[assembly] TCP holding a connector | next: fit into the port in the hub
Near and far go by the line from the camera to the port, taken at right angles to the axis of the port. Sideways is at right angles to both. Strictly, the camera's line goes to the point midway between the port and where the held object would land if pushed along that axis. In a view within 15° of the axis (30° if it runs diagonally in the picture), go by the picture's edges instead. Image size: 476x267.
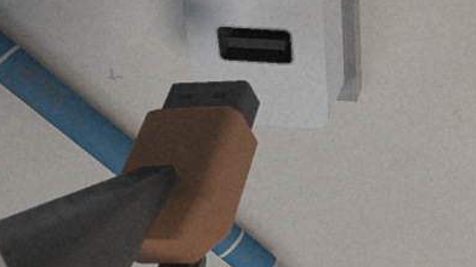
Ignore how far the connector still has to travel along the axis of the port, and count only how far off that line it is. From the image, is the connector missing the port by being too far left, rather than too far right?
Yes
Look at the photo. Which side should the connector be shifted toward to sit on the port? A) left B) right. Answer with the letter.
B
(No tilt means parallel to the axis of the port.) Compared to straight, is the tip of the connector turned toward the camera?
Yes
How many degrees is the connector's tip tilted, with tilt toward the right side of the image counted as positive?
-11°
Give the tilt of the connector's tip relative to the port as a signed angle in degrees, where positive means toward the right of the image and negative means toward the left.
-11°
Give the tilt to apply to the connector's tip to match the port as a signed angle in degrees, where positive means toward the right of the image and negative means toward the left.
+11°
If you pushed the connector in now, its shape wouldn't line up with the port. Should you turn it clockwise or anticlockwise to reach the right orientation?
Turn it clockwise.
